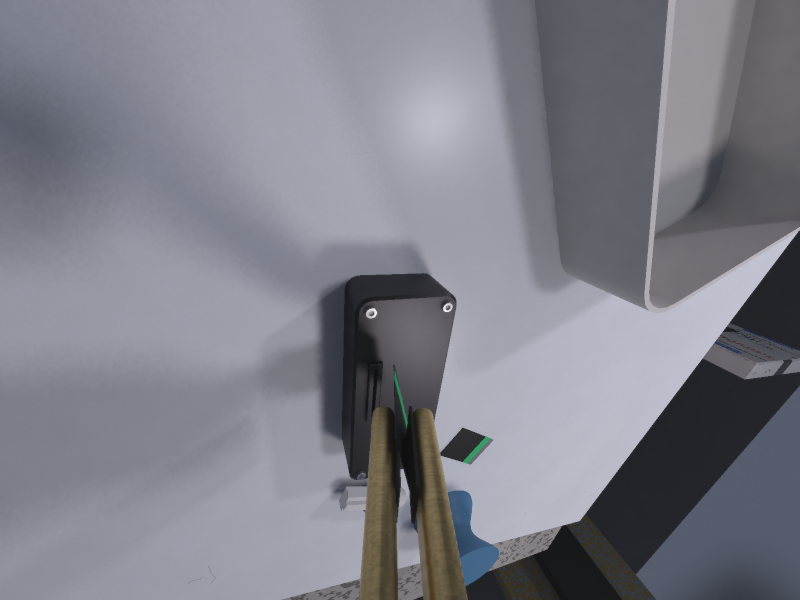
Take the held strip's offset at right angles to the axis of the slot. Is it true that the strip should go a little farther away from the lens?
Yes
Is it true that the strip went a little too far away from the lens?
No
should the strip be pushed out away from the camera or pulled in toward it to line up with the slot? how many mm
pushed out away from the camera, 5 mm
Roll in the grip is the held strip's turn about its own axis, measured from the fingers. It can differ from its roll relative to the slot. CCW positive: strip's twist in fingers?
+15.6°
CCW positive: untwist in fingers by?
-15.6°
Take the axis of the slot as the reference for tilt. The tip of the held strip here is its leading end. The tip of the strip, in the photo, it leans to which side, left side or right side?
right
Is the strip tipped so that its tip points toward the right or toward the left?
Its tip points toward the right.
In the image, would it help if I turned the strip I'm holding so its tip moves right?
No
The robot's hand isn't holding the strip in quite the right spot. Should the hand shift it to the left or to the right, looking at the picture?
It should shift it to the left.
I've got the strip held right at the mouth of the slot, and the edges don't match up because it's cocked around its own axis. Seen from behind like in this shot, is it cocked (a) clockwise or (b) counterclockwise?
b
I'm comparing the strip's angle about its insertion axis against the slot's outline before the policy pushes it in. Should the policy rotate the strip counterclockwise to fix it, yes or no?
No.
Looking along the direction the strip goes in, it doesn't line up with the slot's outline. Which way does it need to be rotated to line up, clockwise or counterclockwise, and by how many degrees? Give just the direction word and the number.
clockwise 16.0
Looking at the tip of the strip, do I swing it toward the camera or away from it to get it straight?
Toward
